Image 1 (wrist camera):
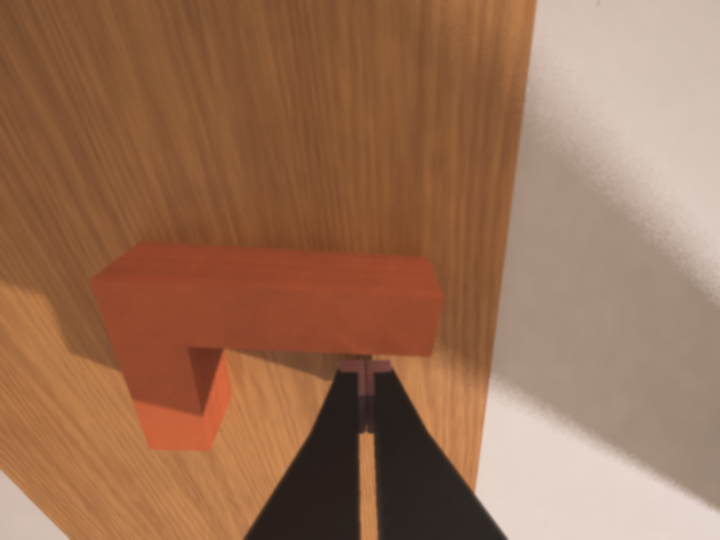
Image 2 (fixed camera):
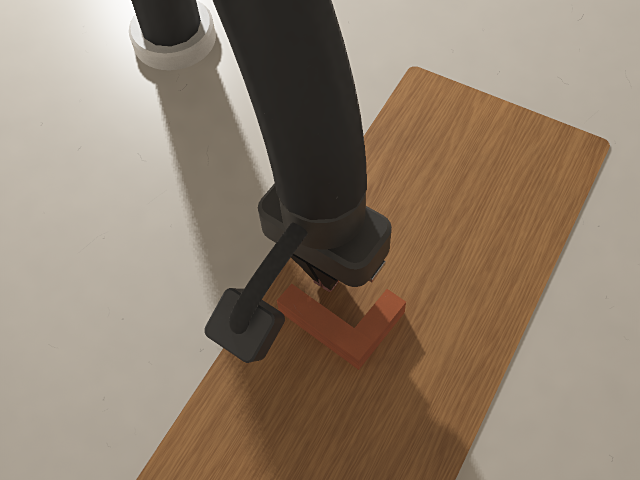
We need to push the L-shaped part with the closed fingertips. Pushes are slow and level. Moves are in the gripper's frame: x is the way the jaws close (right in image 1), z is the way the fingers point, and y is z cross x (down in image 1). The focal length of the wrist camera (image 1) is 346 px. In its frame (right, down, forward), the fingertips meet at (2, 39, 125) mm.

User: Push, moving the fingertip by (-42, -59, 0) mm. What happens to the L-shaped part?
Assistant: It slides, and turns counterclockwise by about 50° (seen from above).

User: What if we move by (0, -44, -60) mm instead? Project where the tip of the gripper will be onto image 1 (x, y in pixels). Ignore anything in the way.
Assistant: (378, 472)

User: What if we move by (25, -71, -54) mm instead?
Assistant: (581, 293)
